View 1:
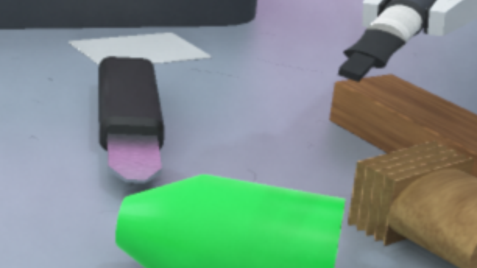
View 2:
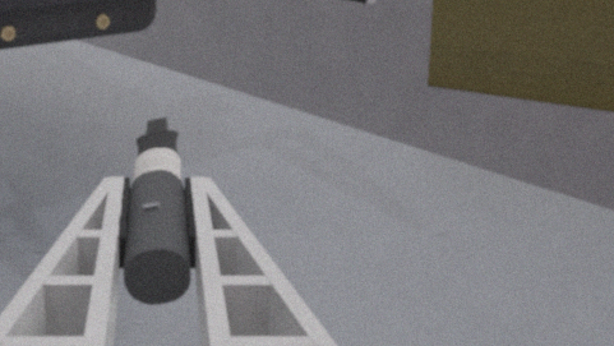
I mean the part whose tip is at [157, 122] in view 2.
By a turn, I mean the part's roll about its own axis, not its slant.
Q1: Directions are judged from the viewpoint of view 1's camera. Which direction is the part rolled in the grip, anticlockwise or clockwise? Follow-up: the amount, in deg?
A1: Clockwise, 11°
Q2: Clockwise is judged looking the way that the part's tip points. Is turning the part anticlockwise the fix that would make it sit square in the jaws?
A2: No
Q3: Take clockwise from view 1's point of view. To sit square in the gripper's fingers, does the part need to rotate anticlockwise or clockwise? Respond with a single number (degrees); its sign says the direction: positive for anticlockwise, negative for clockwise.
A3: +11
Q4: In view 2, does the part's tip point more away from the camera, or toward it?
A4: Away
